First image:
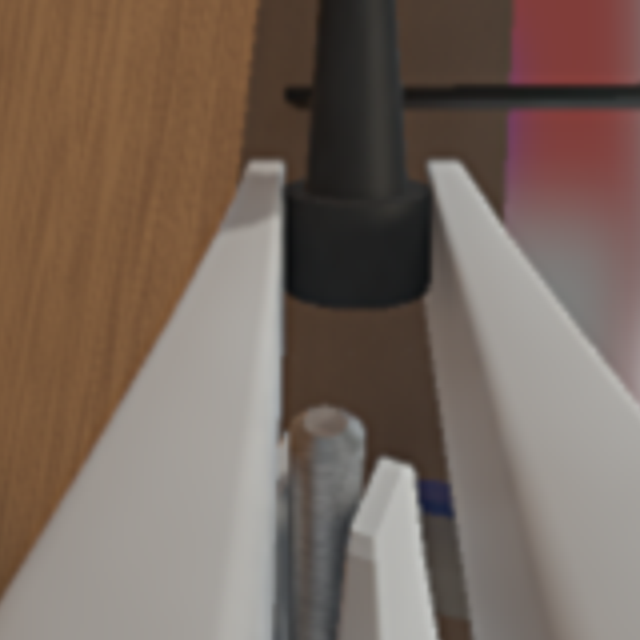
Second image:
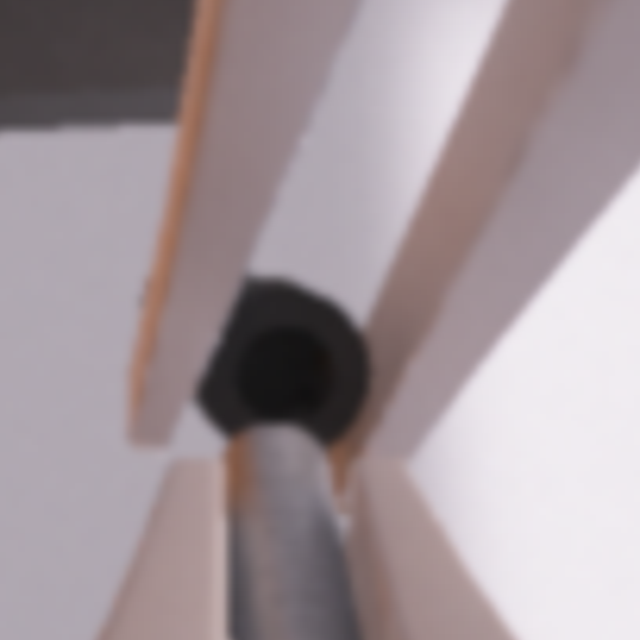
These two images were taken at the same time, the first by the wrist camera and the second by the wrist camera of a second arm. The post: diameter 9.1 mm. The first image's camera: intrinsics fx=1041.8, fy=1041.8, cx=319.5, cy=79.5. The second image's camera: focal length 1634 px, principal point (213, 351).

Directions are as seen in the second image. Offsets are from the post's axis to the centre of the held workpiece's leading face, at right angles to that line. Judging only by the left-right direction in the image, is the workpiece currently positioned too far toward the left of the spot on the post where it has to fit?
No

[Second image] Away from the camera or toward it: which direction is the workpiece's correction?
Toward the camera.

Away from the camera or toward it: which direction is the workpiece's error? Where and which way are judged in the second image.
Away from the camera.

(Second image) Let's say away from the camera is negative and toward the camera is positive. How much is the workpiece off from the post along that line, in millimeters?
-2.0 mm

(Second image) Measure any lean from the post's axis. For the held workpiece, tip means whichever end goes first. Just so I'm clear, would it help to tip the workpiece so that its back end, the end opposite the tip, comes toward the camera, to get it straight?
Yes

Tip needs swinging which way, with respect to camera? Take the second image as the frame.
Away from the camera.

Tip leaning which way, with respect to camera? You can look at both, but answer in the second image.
Toward the camera.

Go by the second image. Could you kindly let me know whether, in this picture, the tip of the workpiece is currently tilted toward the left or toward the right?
The tip is tilted toward the right.
